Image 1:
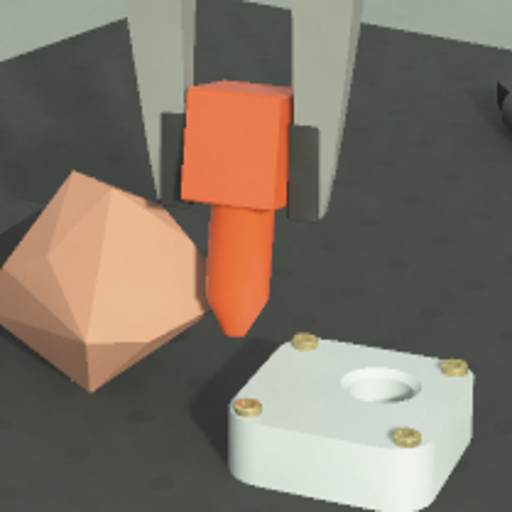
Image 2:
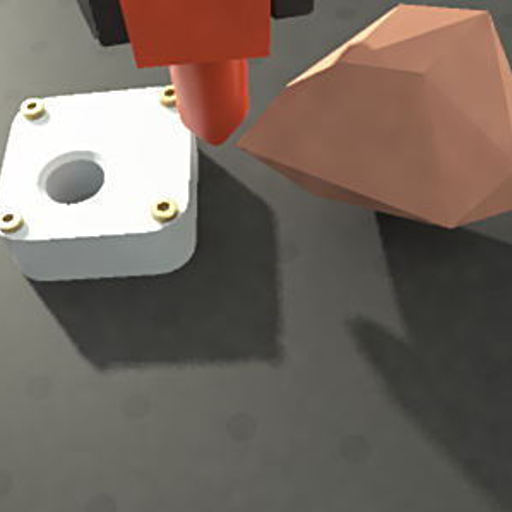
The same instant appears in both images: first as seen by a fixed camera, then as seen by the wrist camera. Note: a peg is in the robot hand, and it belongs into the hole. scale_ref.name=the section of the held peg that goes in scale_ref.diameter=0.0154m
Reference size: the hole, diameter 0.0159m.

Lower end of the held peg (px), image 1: (234, 334)
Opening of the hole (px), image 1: (380, 385)
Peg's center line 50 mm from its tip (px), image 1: (248, 130)
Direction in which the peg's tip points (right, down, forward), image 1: [-0.06, 0.99, 0.09]
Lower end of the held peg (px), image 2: (216, 136)
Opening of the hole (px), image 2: (73, 176)
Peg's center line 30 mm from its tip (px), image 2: (204, 26)
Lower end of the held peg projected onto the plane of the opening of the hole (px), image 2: (218, 161)
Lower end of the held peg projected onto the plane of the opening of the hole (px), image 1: (233, 361)
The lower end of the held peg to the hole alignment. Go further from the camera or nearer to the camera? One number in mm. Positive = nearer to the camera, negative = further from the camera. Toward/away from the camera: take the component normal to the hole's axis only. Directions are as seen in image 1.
10.5
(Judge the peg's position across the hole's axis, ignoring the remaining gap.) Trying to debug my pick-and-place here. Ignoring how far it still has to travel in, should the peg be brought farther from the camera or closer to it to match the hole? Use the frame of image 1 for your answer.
Closer
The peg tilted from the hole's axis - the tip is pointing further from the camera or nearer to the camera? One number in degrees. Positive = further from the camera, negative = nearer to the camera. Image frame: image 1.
-11
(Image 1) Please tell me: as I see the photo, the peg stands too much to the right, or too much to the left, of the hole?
Too much to the left
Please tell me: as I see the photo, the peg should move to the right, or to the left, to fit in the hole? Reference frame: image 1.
To the right
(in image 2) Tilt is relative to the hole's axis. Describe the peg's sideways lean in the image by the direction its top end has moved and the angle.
Left, 2°
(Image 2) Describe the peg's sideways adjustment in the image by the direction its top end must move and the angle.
Right, 2°
